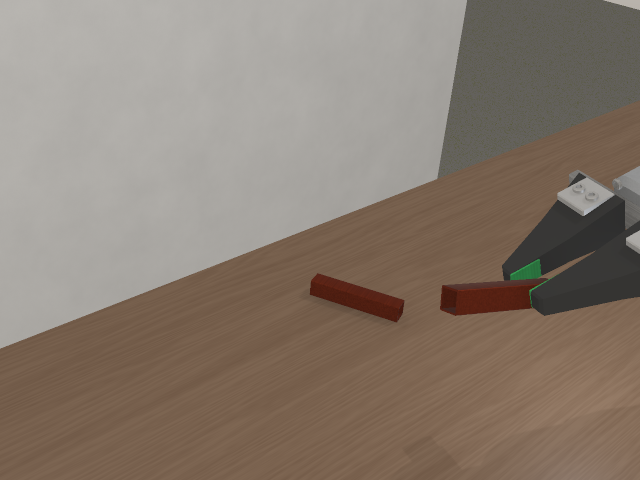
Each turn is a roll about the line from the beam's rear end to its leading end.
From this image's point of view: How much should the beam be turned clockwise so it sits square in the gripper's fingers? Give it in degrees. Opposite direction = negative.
19

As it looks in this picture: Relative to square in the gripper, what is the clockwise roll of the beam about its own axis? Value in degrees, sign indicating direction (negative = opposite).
-19
